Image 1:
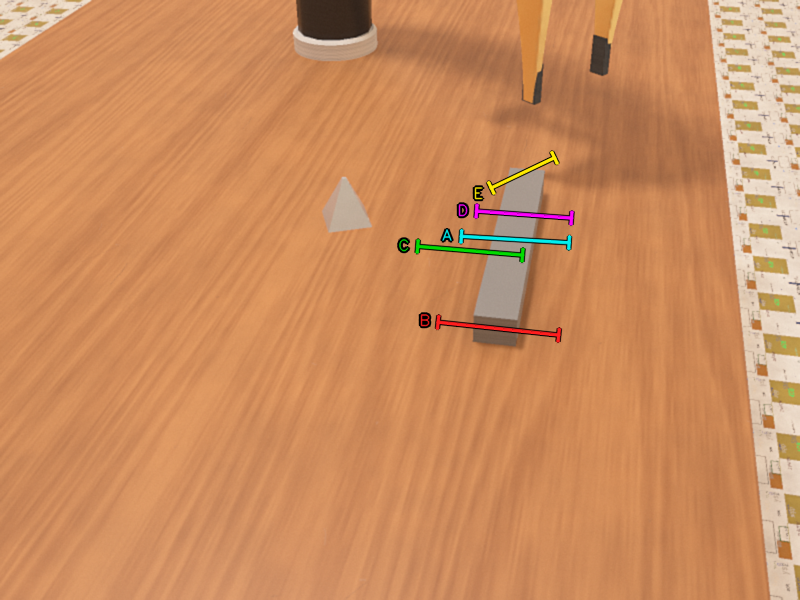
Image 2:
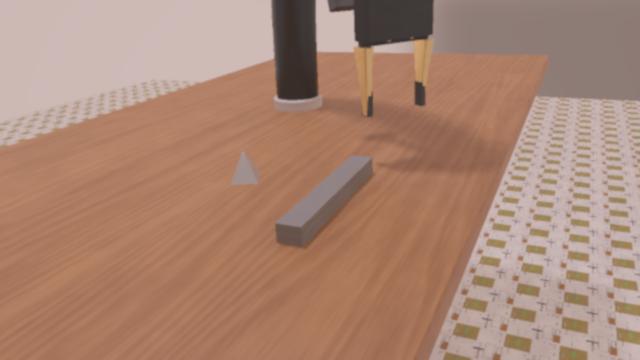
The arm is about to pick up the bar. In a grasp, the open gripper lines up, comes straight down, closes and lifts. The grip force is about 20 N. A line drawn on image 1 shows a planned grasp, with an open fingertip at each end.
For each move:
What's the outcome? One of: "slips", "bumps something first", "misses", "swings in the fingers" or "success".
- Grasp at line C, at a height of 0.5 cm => bumps something first
